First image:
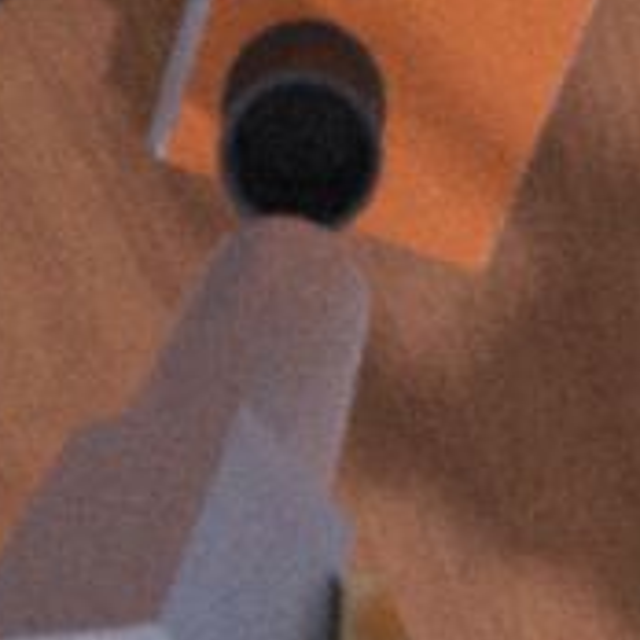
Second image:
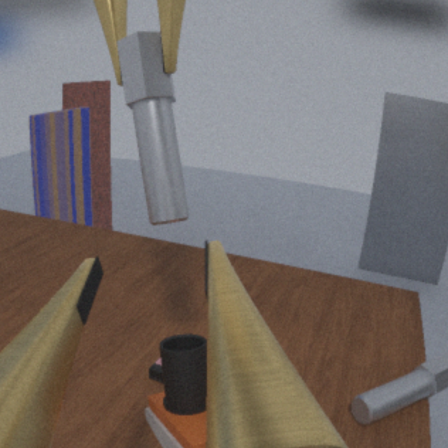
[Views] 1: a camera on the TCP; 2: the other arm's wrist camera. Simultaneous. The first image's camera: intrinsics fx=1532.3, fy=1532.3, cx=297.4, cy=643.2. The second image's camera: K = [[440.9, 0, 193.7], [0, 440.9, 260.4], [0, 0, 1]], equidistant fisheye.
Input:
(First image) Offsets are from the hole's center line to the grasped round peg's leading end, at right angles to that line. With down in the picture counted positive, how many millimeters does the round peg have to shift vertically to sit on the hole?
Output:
-1 mm
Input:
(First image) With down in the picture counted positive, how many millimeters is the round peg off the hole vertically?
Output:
1 mm
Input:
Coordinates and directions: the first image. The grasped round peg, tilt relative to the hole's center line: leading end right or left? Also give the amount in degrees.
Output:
right, 5°
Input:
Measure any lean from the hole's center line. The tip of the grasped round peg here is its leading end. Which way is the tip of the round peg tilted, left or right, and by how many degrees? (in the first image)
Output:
Right, 5 degrees
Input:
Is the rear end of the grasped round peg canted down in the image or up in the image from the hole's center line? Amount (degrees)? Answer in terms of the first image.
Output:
down, 1°
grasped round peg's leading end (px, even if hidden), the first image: [284, 299]
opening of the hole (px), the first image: [300, 157]
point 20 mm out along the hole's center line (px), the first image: [297, 182]
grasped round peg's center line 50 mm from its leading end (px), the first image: [235, 428]
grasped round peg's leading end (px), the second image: [170, 222]
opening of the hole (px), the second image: [182, 342]
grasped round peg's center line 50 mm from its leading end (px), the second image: [158, 148]
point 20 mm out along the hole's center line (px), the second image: [180, 315]
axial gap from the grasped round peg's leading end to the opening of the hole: 85 mm
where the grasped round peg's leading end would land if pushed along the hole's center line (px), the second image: [180, 343]
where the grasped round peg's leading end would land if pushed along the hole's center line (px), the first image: [296, 164]
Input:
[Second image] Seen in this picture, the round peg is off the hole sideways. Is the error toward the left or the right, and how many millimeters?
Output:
Toward the left, 1 mm
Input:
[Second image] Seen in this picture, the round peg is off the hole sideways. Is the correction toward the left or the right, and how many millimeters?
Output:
Toward the right, 1 mm
